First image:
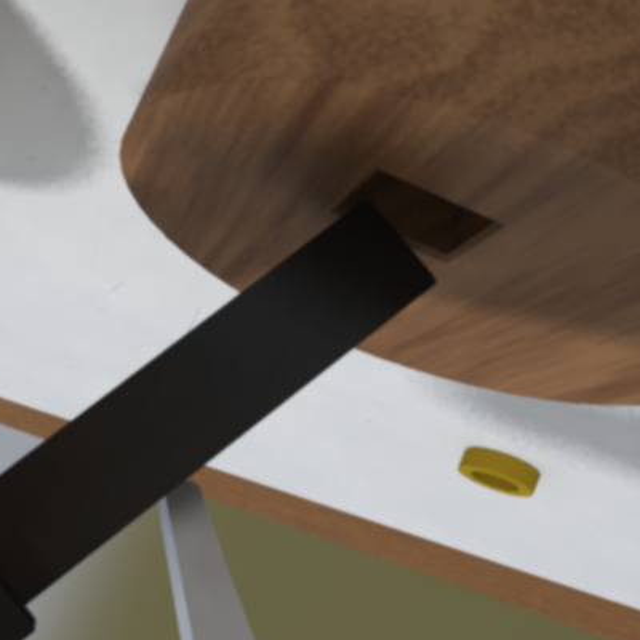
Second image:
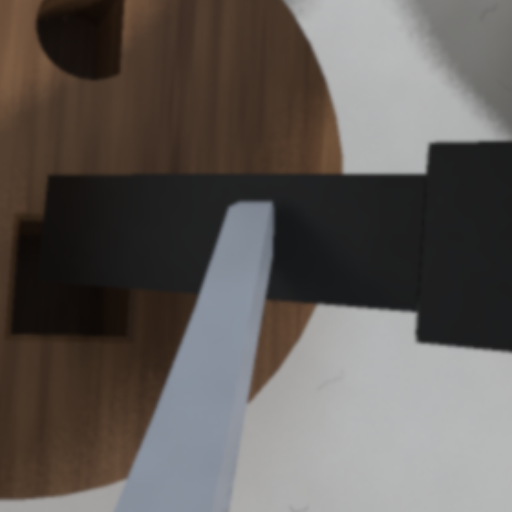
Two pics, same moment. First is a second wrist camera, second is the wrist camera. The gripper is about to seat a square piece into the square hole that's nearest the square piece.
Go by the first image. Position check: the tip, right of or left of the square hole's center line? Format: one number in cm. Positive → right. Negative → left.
-0.2
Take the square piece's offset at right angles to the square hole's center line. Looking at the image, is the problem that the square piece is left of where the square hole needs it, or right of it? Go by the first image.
It's left of it.
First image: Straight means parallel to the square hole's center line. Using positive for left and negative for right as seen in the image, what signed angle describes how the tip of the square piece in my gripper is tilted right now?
-26°
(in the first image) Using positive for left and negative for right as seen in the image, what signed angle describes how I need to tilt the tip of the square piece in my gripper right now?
26°
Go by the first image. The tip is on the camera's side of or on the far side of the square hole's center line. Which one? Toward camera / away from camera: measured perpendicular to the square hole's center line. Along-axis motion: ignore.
far side
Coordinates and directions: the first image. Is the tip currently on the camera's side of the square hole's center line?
no
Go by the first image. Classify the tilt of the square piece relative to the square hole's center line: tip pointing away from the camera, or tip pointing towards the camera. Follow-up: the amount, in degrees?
11° away
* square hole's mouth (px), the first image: [412, 218]
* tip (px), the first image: [383, 255]
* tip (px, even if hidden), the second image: [83, 230]
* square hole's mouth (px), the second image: [74, 278]
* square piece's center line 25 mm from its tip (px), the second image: [203, 235]
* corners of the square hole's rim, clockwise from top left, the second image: [19, 219], [134, 225], [128, 336], [11, 334]
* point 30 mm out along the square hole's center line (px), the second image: [113, 265]
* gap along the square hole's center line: 0.4 cm
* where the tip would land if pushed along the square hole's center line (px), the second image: [79, 233]
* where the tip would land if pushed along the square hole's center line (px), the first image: [393, 232]
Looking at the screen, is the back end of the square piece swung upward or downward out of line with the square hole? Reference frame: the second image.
downward
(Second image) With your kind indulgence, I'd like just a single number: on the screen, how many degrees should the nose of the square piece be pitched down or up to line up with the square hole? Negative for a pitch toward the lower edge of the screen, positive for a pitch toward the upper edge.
-5°
